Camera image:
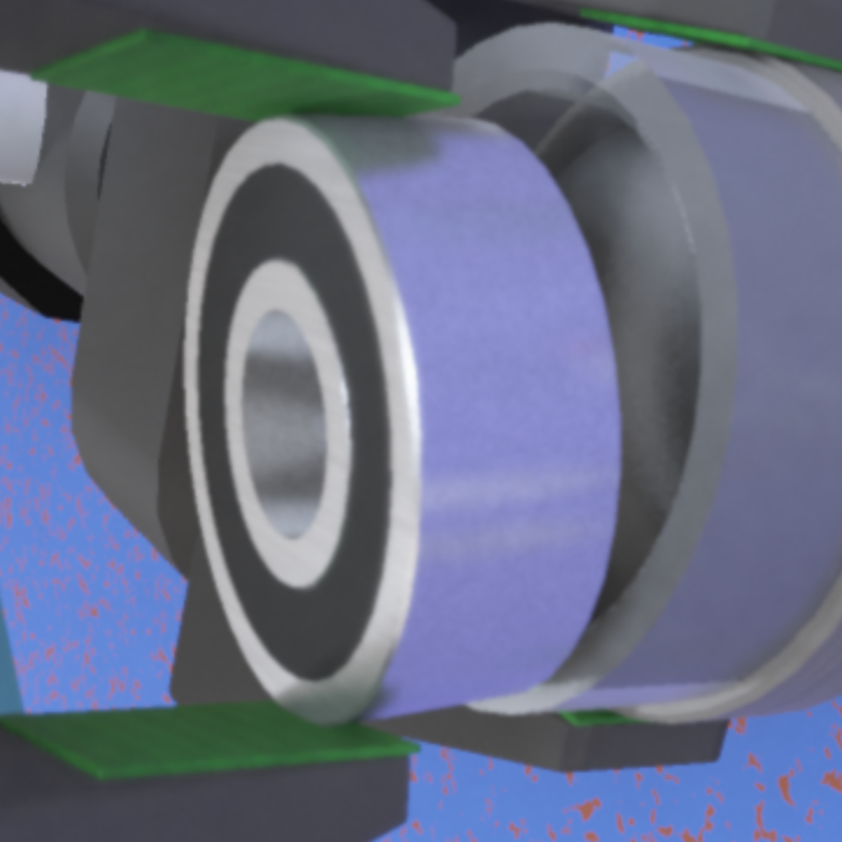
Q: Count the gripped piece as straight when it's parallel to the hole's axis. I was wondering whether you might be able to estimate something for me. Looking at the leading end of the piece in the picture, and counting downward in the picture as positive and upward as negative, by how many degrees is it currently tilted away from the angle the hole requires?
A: -8°

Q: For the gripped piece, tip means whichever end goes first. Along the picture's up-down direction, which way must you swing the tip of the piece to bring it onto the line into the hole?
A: Downward

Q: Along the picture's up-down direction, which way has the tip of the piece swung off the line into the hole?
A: Upward

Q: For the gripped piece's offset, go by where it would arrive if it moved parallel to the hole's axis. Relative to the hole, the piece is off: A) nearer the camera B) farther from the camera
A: A

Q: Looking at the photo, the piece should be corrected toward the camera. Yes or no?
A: No

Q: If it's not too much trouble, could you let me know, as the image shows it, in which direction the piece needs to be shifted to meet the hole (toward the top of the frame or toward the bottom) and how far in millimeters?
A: Toward the top of the frame, 3 mm

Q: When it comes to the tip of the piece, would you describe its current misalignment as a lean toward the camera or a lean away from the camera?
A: Toward
